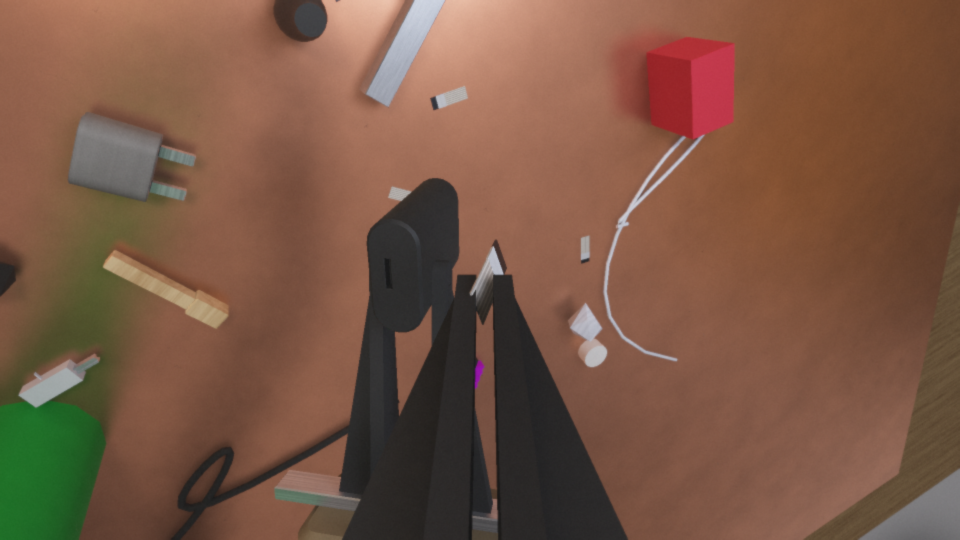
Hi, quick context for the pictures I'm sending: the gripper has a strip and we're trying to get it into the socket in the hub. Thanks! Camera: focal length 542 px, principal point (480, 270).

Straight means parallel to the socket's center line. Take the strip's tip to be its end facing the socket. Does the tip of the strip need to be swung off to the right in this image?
No.
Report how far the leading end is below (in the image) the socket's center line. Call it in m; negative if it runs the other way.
-0.014
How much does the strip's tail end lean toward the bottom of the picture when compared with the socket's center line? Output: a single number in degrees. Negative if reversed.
6.9
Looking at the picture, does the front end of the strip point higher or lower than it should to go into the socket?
higher
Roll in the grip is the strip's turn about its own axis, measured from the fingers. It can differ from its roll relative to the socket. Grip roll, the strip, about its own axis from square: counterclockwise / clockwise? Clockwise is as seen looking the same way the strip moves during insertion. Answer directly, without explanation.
counterclockwise
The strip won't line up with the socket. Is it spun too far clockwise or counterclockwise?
It's spun 17.8° too far counterclockwise.
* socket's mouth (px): (388, 274)
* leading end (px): (501, 253)
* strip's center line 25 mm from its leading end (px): (477, 306)
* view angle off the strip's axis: 30.6°
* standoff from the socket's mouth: 0.012 m
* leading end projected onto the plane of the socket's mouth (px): (507, 237)
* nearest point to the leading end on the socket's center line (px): (373, 291)
